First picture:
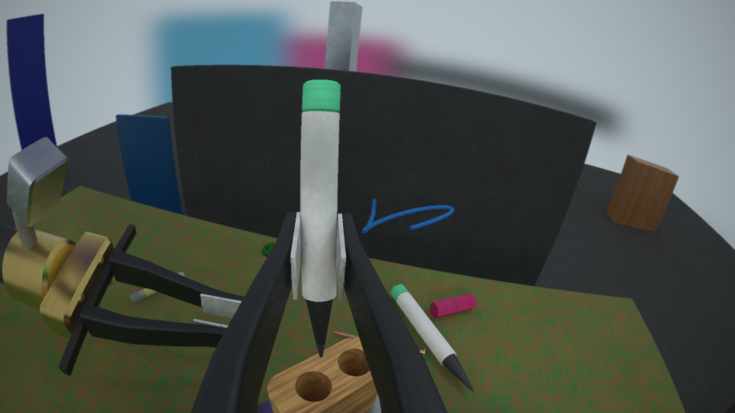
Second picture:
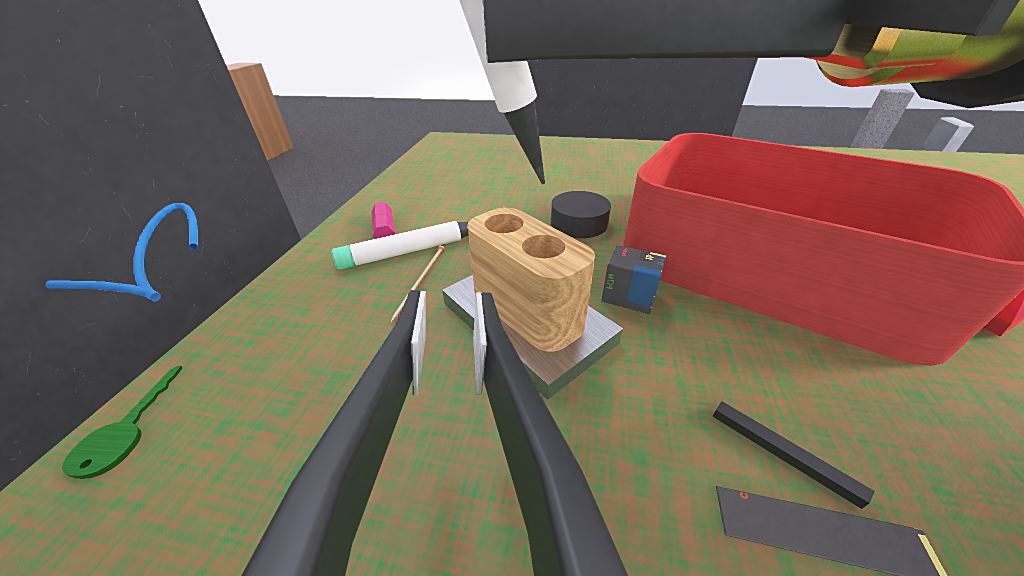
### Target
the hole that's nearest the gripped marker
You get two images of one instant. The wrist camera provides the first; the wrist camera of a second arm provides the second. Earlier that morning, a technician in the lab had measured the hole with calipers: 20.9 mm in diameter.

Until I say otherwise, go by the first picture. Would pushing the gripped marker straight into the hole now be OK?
No. Swing the gripped marker's top 19 degrees toward the viewer, pivoting on its leading end. Move the gripped marker 4 mm to the left. Then push it straight in.
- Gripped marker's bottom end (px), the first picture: [321, 356]
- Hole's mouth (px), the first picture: [313, 386]
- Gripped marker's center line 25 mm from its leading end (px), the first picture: [319, 314]
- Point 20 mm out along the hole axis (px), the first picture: [312, 367]
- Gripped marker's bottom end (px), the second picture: [543, 183]
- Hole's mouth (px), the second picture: [543, 246]
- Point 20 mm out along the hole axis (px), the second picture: [544, 208]
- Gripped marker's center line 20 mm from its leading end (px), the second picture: [529, 140]
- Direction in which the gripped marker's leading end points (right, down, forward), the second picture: [0.34, 0.70, 0.63]
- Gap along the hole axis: 30 mm
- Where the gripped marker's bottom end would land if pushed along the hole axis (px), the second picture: [541, 241]
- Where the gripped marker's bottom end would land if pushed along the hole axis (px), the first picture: [321, 385]

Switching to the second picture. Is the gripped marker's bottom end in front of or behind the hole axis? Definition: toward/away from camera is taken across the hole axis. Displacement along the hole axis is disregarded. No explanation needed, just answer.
Behind

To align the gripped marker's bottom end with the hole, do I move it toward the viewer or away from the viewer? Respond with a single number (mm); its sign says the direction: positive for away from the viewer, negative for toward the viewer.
-4
